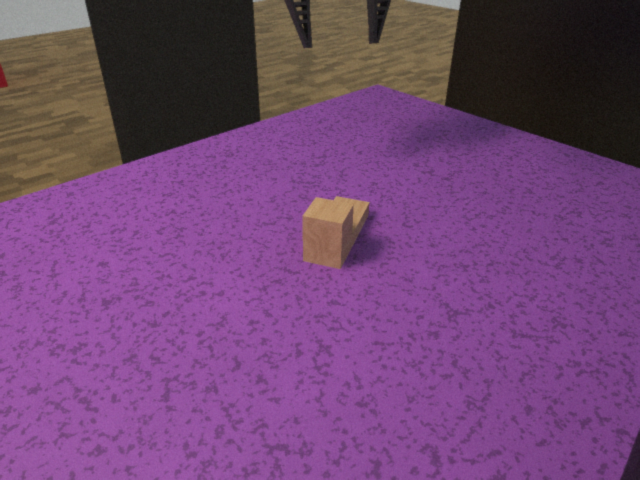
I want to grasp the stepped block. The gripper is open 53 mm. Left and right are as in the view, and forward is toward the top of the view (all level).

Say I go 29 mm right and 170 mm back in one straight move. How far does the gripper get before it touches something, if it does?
All the way
